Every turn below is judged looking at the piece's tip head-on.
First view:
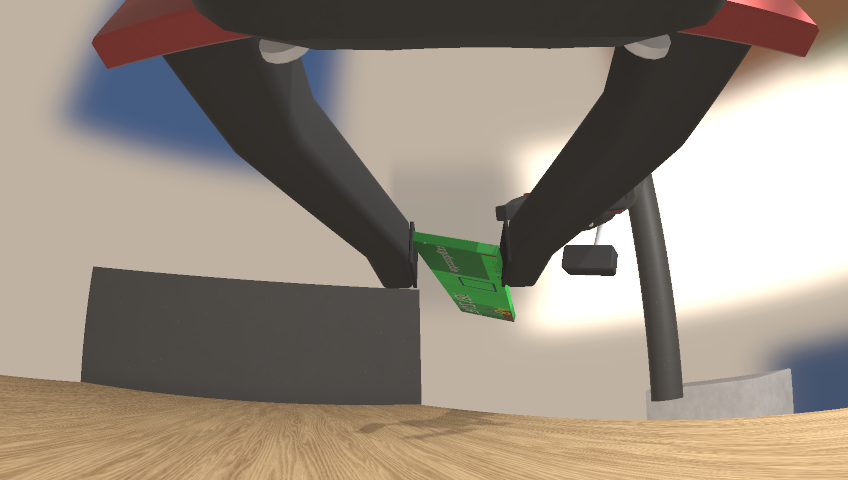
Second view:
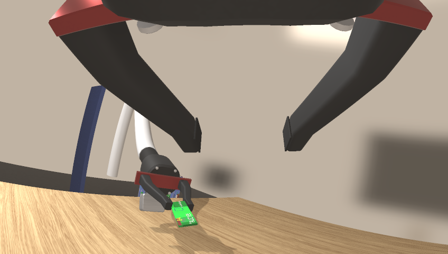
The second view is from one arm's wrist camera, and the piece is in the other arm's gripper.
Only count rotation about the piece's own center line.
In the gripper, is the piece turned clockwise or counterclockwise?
Counterclockwise
